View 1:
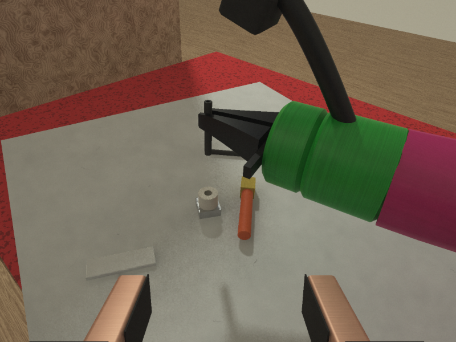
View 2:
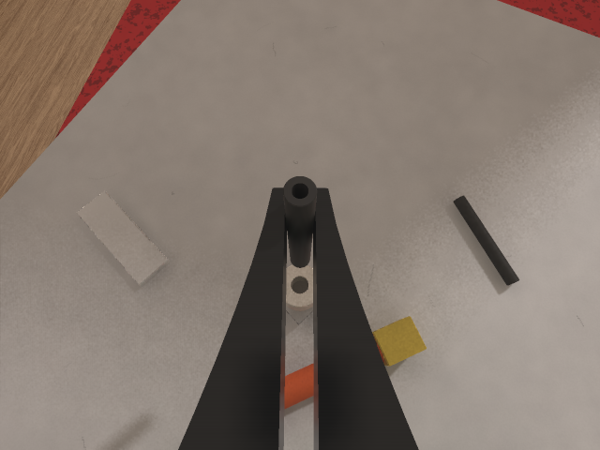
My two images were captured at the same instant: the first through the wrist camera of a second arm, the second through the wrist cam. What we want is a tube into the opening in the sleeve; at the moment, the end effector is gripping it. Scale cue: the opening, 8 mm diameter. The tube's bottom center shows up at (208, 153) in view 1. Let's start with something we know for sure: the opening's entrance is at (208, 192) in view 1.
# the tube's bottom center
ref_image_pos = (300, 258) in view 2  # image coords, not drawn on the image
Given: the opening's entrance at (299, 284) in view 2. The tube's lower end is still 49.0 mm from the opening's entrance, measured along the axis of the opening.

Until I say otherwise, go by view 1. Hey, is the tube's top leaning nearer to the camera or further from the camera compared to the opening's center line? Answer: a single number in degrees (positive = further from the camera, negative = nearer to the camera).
0
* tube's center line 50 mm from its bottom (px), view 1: (208, 104)
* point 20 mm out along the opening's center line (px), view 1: (208, 177)
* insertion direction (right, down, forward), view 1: [-0.04, 0.78, 0.62]
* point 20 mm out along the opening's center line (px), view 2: (299, 276)
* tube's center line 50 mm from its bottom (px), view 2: (300, 196)
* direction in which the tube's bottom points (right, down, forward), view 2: [0.00, 0.34, 0.94]
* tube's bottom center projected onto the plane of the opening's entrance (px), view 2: (300, 284)
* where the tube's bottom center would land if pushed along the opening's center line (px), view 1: (208, 192)
